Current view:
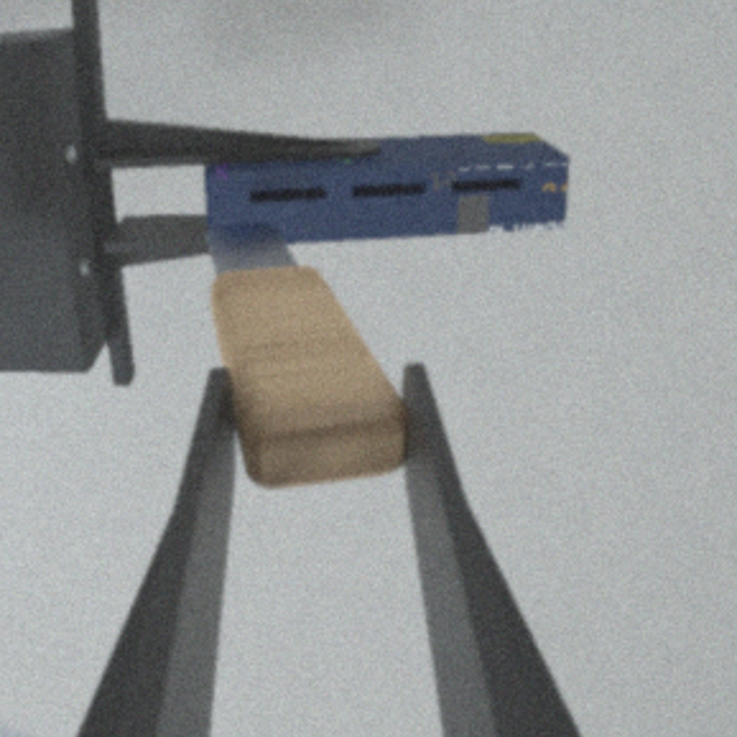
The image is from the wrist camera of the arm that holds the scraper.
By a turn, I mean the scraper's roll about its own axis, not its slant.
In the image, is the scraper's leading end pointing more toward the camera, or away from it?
Away
